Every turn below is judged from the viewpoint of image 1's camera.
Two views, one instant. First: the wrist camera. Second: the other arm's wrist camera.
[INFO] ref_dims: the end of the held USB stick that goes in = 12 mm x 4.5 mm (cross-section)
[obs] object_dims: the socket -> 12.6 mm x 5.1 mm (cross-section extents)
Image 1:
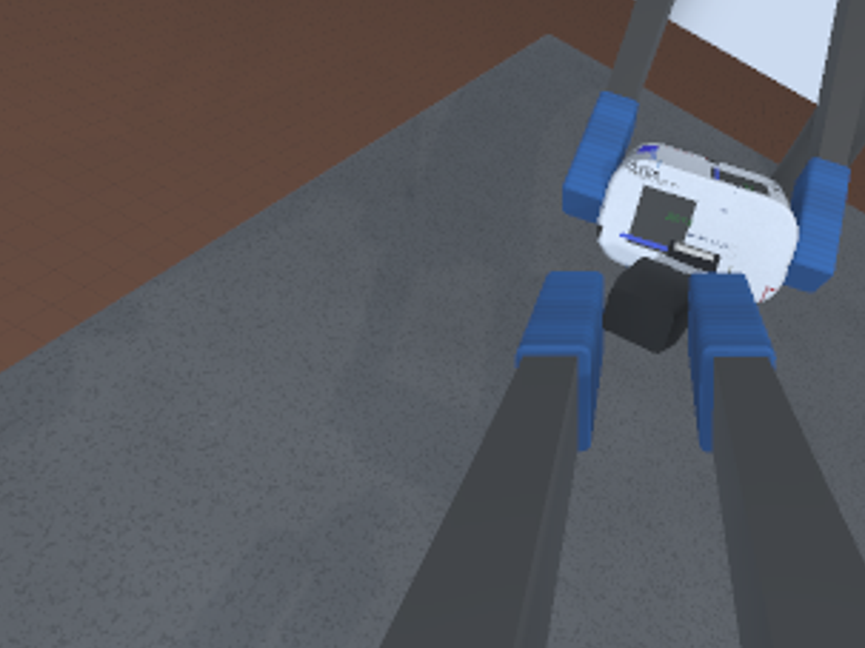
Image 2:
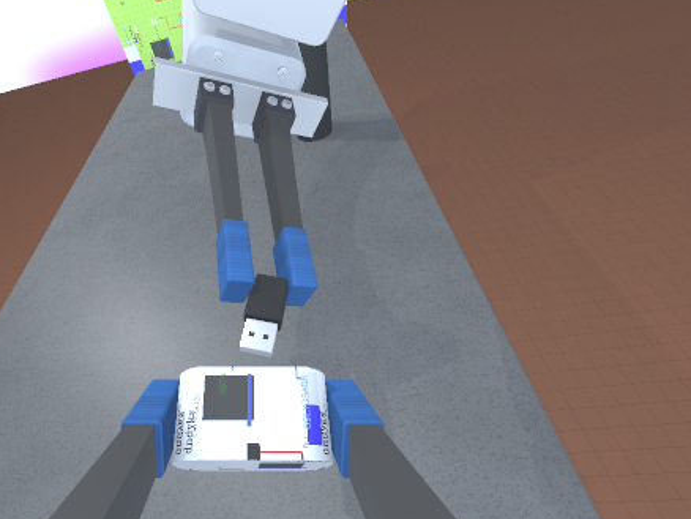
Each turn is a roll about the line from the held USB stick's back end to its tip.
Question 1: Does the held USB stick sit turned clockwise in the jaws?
yes

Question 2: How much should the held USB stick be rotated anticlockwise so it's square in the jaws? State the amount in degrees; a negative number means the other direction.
18
